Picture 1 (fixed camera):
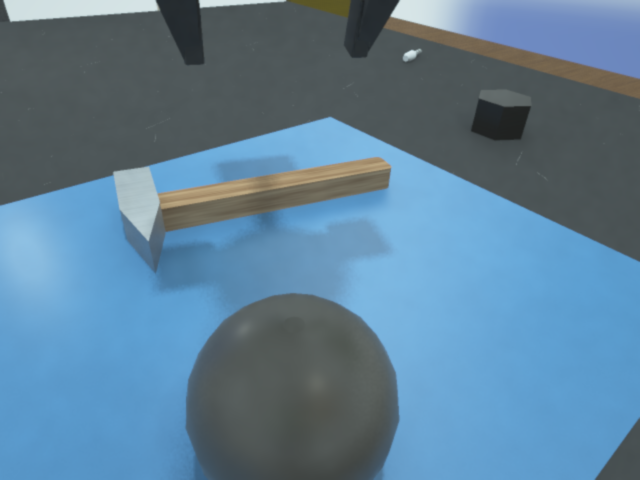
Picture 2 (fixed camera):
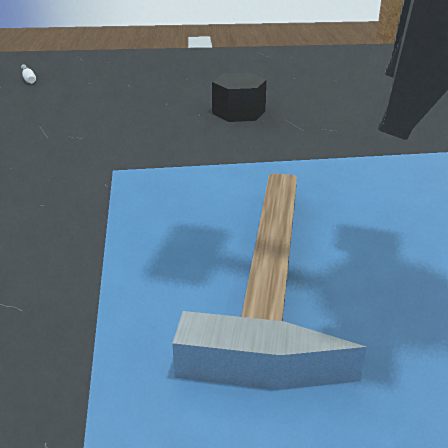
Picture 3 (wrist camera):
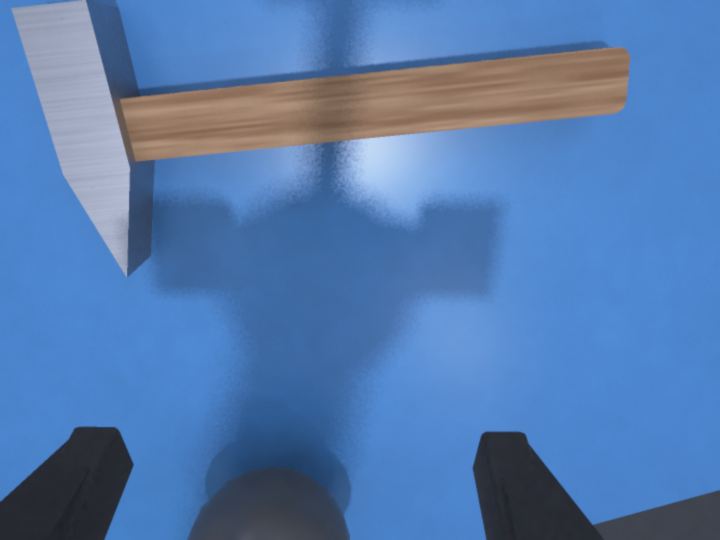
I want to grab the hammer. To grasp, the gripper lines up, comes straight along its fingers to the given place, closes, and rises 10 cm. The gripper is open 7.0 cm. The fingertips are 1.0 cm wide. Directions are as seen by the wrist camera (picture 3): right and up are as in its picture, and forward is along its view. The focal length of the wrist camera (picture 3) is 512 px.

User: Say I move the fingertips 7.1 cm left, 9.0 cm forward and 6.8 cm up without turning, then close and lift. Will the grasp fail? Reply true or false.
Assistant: false

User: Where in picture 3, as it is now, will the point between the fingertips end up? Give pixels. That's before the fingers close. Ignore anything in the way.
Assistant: [140, 183]
